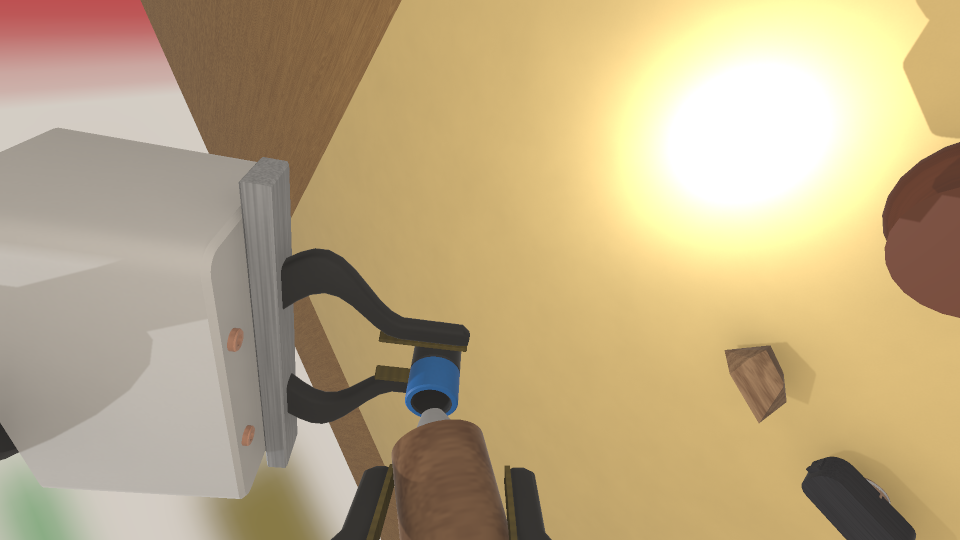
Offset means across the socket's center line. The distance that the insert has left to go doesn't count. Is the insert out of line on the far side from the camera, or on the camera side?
On the camera side, 2.1 mm.
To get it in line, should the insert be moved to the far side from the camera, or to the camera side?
To the far side from the camera, 2.1 mm.
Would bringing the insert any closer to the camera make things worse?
Yes
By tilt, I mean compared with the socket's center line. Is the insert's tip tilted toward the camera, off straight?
Yes.
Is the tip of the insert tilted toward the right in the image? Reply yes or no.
no
